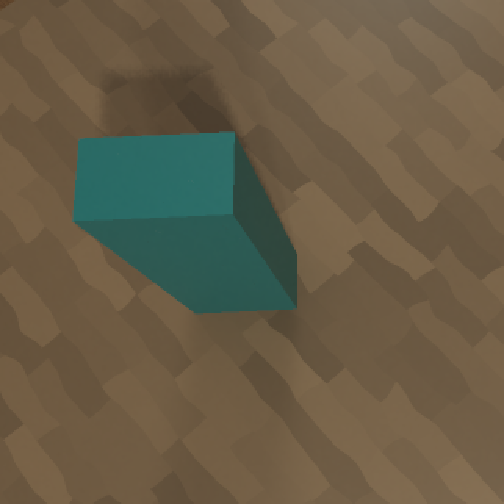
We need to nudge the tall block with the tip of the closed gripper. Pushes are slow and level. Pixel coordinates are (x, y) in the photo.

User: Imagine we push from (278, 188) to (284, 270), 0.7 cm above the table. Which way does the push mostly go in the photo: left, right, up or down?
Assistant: down

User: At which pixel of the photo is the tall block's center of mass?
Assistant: (210, 241)

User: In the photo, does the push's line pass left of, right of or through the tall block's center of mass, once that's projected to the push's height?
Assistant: Right of it

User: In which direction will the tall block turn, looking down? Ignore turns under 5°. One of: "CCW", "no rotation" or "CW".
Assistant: CW
